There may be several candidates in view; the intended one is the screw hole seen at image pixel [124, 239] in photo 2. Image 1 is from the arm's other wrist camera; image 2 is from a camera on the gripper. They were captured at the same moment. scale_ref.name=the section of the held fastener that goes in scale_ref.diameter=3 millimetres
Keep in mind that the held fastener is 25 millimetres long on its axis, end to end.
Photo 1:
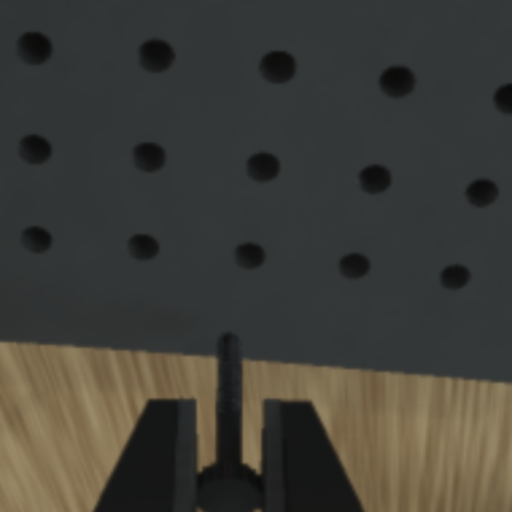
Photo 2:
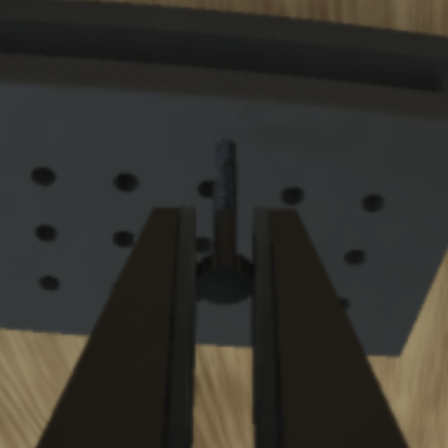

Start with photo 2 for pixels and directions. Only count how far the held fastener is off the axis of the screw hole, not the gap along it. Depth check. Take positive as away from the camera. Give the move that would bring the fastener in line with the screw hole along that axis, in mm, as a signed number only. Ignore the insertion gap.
+23

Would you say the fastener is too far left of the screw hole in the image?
No

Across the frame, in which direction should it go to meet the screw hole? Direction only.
left
